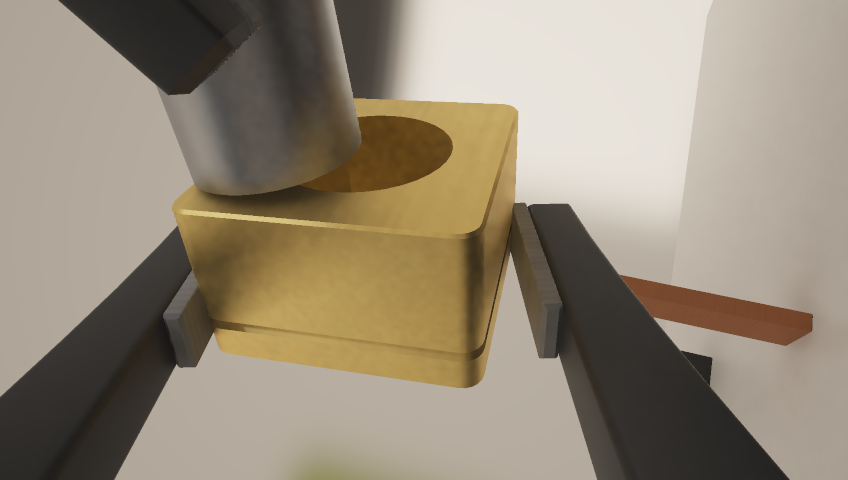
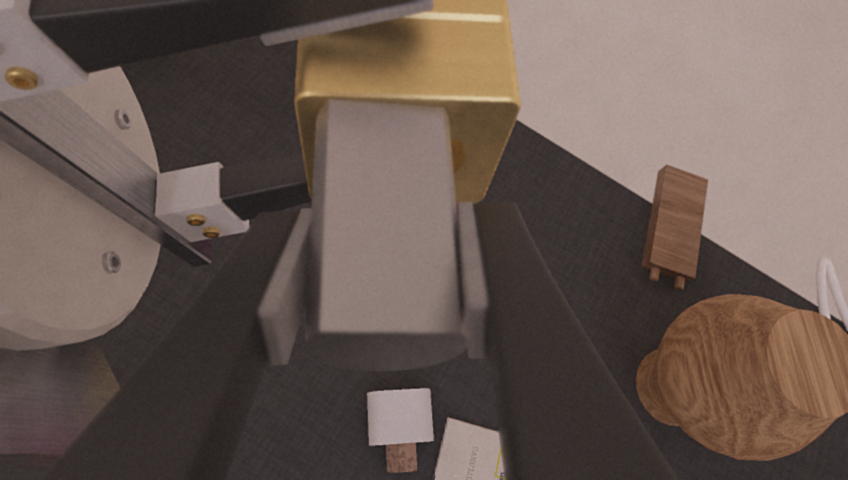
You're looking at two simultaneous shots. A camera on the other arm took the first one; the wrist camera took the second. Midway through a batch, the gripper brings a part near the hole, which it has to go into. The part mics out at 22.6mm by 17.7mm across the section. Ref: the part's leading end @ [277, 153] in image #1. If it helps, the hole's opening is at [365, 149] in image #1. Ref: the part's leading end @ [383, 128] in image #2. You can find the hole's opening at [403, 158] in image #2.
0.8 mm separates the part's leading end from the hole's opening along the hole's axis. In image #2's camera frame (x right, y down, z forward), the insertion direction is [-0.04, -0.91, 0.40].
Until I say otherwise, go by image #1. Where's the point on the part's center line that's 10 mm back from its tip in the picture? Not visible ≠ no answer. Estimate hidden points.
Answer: [255, 78]
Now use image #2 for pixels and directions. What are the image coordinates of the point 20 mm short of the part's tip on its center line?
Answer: [384, 230]
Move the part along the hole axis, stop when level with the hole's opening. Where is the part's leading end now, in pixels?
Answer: [383, 125]
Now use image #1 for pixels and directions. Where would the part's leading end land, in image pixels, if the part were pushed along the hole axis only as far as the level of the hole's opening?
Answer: [278, 158]
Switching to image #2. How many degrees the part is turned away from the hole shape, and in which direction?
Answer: 3° clockwise
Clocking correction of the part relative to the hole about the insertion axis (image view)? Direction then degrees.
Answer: CCW 3 deg
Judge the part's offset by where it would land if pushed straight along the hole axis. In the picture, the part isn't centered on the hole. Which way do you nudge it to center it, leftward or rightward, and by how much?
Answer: Rightward, 3.5 mm
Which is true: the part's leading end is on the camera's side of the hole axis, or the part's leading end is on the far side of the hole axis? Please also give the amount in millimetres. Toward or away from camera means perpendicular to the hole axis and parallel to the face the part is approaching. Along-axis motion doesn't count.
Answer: 11.0 mm to the camera's side
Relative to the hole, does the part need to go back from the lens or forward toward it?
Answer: Back from the lens, 11.0 mm.
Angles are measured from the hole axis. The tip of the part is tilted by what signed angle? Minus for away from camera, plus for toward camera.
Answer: -5°
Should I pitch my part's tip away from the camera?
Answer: No.
